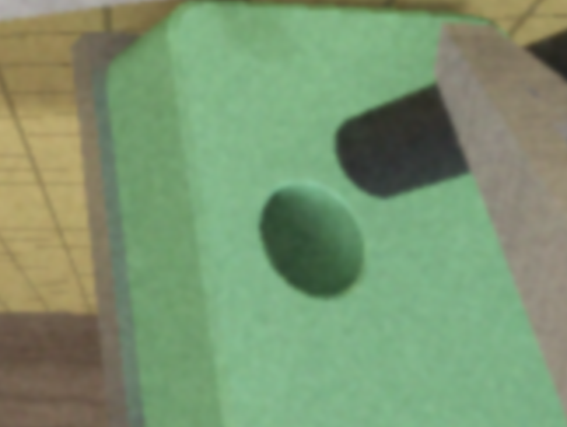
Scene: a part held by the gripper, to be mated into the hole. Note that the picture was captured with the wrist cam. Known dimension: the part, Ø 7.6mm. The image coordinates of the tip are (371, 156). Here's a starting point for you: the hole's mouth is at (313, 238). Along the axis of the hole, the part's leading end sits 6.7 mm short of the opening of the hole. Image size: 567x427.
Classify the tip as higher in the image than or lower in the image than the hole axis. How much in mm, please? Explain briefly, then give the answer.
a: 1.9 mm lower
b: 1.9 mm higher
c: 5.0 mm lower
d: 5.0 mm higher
Tip at (371, 156), hole at (313, 238)
Gap along the axis ≈ 6.7 mm
Pushed straight in, it lands at (337, 169)
Its miss has a component of 58.6 px toward the top of the picture
Scale that way ≈ 11.72 px/mm
Offset = 58.6 / 11.72 = 5.0 mm
Answer: d
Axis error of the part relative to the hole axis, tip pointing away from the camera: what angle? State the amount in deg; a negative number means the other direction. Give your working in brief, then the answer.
Tip at (371, 156)
10 mm back along its center line: (442, 131)
If it were straight, that would be at (428, 135)
The difference has a component of 14.9 px further from the camera
At about 10.22 px/mm, that's 14.9 / 10.22 = 1.5 mm
Its back end leans asin(1.5 / 10) = 9° that way, so its tip points nearer to the camera
Answer: -9
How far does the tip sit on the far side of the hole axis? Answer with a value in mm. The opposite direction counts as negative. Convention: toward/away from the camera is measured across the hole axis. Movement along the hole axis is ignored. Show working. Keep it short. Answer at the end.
Tip at (371, 156), hole at (313, 238)
Gap along the axis ≈ 6.7 mm
Pushed straight in, it lands at (337, 169)
Its miss has a component of 52.7 px further from the camera
Scale that way ≈ 9.36 px/mm
Offset = 52.7 / 9.36 = 5.6 mm
Answer: +5.6
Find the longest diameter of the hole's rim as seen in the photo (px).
122 px
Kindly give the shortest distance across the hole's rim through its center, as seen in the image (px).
93 px
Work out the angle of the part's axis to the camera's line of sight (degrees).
39°
